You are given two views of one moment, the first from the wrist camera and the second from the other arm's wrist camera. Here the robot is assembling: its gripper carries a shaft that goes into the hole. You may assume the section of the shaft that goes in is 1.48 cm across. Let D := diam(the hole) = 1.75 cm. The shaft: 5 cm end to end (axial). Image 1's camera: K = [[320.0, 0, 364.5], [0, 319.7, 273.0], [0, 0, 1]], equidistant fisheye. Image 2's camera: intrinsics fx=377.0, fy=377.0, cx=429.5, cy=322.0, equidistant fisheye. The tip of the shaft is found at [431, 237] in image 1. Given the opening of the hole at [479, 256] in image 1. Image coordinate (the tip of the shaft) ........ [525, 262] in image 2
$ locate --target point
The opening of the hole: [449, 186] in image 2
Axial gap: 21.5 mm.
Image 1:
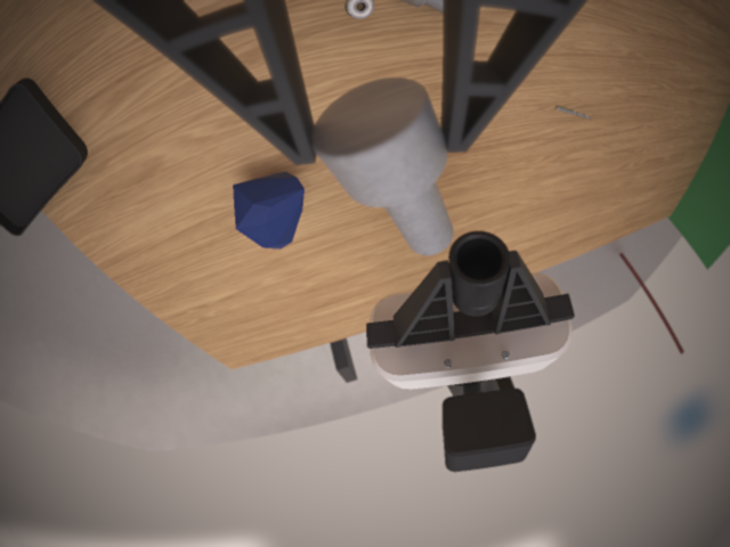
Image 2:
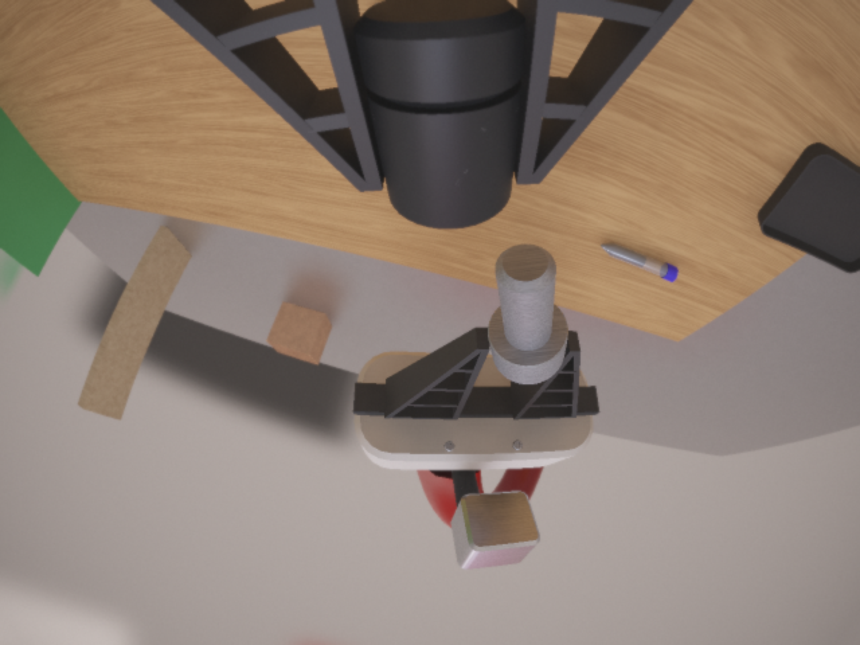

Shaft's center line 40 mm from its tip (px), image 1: [383, 145]
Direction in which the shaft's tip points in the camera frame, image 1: [0.42, 0.41, 0.81]
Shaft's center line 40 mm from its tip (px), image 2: [528, 338]
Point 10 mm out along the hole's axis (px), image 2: [451, 221]
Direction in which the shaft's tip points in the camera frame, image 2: [-0.24, -0.48, -0.85]
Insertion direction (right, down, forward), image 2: [-0.08, -0.48, -0.87]
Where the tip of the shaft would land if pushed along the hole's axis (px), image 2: [538, 193]
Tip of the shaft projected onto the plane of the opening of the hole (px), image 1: [436, 269]

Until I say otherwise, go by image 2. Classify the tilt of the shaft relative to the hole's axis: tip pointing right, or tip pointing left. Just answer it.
Left

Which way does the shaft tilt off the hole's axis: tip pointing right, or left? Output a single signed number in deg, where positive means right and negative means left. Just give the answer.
-9
